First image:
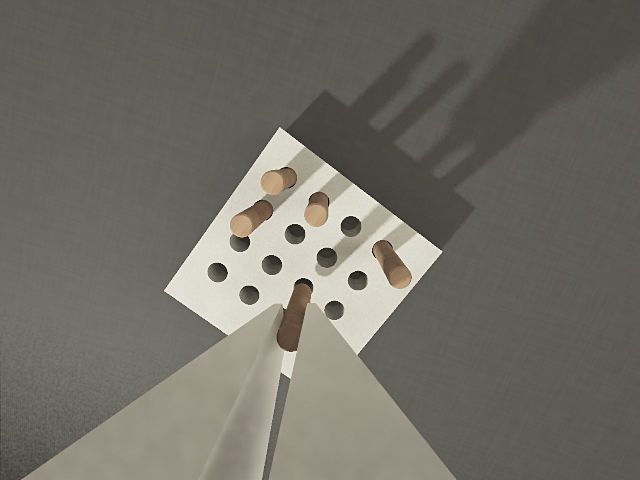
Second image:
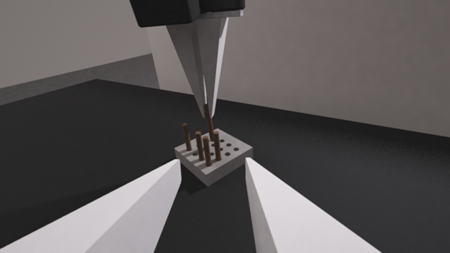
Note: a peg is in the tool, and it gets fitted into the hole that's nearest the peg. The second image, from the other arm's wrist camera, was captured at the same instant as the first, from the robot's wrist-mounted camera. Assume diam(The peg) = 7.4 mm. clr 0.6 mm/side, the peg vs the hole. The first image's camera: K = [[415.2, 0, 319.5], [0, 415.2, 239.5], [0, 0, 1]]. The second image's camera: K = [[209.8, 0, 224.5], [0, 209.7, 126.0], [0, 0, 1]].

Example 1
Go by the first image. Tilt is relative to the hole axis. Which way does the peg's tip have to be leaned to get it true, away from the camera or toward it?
Toward
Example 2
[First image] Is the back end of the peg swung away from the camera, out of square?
No
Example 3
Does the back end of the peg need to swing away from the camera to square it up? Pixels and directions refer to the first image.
Yes
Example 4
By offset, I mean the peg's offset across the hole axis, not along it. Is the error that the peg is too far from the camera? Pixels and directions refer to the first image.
No
